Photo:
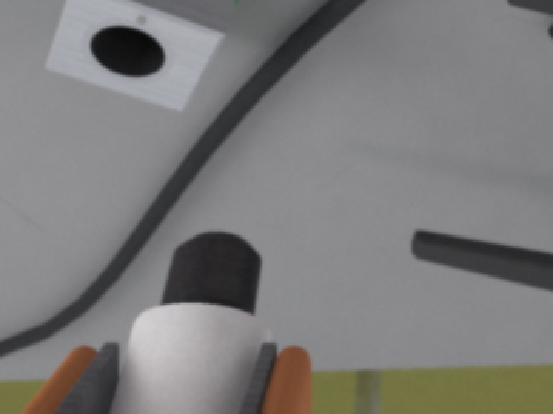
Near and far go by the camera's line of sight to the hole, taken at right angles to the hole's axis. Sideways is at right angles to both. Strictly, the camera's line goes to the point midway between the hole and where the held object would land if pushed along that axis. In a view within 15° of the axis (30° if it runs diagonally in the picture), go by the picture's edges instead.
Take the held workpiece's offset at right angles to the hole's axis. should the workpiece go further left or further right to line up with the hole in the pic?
further left
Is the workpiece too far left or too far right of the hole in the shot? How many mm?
Right, 28.3 mm
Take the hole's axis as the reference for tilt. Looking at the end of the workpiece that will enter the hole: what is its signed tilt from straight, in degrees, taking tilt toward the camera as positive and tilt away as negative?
3°
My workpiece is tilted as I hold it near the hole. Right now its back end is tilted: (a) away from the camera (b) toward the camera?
a
